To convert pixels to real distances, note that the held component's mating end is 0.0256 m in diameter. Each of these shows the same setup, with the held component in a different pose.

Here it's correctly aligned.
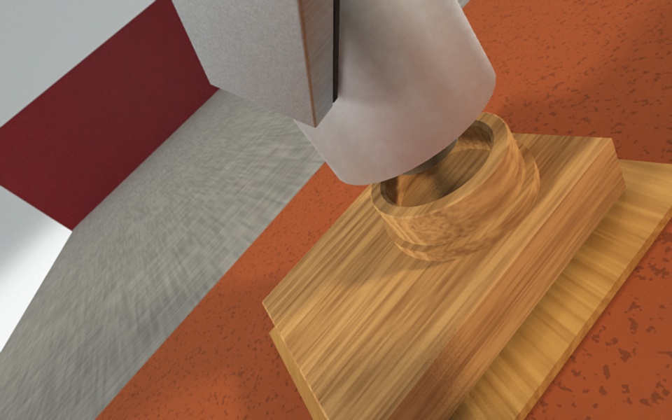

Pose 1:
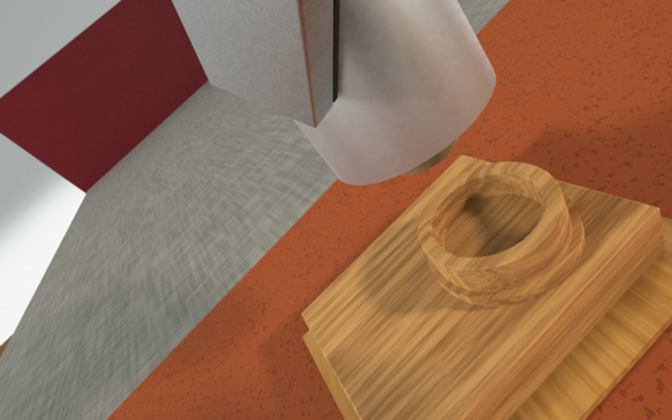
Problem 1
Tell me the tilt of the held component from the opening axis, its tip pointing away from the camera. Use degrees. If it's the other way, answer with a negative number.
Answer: -2.0

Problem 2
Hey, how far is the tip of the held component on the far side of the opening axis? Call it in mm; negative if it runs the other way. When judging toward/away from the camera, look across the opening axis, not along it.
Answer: 4.4

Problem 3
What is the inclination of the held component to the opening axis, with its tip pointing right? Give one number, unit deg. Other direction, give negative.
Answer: 2.1
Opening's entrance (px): (481, 210)
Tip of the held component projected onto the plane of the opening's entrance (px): (459, 208)
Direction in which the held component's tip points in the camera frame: [0.60, 0.64, 0.48]

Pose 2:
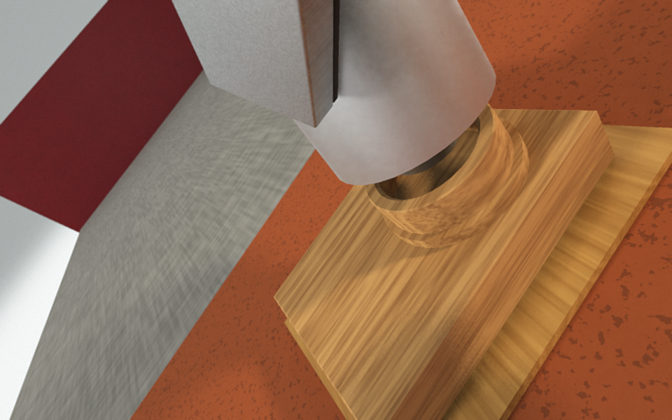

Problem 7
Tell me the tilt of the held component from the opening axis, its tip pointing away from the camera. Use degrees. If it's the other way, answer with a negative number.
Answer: -5.3

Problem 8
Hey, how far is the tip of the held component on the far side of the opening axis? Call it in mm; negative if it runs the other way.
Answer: -2.6

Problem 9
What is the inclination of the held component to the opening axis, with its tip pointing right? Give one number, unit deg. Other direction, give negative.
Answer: -6.4
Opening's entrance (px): (421, 150)
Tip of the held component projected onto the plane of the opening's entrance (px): (427, 153)
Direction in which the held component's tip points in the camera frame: [0.60, 0.64, 0.48]

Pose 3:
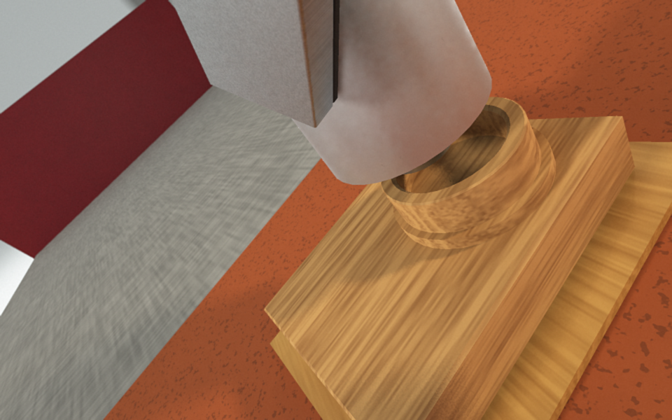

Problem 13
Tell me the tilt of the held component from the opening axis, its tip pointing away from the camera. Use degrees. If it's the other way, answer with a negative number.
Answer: 1.7

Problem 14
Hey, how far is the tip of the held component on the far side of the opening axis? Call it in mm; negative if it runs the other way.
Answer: 1.7

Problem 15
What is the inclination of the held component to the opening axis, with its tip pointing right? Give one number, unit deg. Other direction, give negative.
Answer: -1.1
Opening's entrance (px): (444, 147)
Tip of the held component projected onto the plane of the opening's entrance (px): (423, 155)
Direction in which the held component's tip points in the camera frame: [0.57, 0.63, 0.52]

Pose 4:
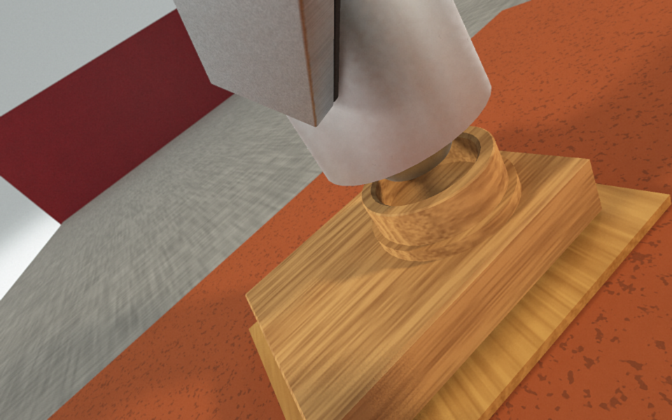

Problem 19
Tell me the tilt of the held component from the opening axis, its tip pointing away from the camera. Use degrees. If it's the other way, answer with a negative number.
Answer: 1.0

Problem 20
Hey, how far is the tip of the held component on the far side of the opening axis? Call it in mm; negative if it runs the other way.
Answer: -5.5

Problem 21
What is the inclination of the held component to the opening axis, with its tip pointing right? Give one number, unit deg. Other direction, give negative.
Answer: 0.8
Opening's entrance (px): (421, 166)
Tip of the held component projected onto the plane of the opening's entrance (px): (425, 176)
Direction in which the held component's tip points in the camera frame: [0.53, 0.71, 0.46]

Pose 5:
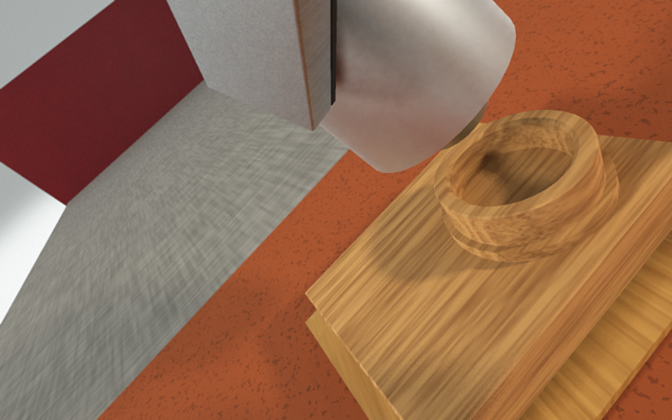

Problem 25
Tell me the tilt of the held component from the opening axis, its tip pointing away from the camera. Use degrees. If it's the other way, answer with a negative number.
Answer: 2.5

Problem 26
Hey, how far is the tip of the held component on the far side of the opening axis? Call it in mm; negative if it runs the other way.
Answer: 3.9

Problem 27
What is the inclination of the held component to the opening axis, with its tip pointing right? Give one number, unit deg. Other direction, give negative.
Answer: 17.1
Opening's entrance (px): (504, 159)
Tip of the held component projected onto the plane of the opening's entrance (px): (476, 161)
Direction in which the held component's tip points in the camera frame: [0.78, 0.47, 0.40]
